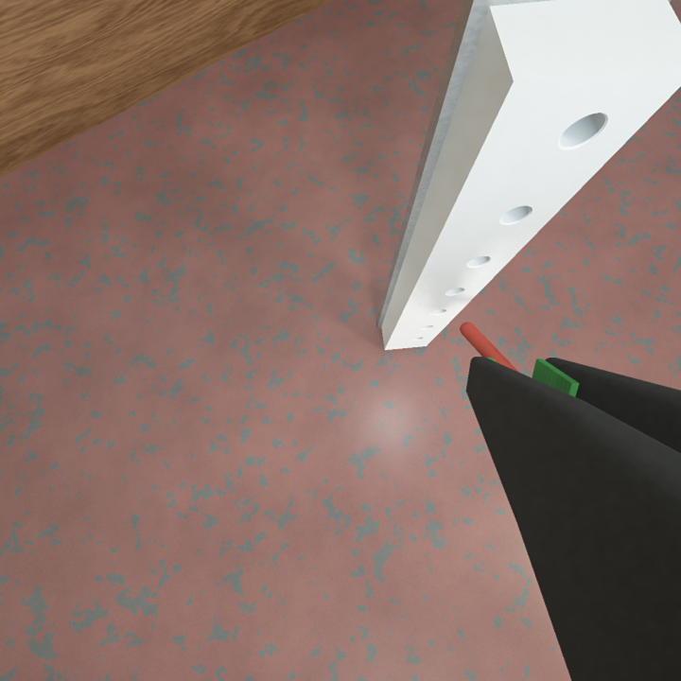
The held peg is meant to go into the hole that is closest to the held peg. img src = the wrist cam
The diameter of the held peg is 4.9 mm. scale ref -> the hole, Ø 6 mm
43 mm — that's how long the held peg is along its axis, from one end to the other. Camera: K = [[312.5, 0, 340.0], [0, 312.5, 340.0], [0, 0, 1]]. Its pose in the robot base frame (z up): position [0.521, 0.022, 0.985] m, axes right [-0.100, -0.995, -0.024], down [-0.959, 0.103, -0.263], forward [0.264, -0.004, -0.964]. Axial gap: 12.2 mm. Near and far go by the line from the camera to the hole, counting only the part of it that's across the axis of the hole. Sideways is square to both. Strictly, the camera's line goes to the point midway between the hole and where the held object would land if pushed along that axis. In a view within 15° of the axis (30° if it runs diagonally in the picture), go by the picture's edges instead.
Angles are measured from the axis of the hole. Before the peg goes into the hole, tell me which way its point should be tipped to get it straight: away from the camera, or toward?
Toward
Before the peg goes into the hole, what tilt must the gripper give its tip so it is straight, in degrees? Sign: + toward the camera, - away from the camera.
+10°
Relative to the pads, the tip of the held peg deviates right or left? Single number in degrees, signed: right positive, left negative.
-28
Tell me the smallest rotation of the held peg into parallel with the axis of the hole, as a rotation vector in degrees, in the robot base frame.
[0, -19, -22]
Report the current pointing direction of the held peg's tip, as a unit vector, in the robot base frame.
[0.88, 0.36, -0.31]
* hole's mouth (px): (455, 291)
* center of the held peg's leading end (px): (462, 324)
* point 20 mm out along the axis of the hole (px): (466, 346)
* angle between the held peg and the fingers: 43°
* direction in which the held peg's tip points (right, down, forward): [-0.44, -0.72, 0.53]
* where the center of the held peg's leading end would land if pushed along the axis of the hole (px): (456, 291)
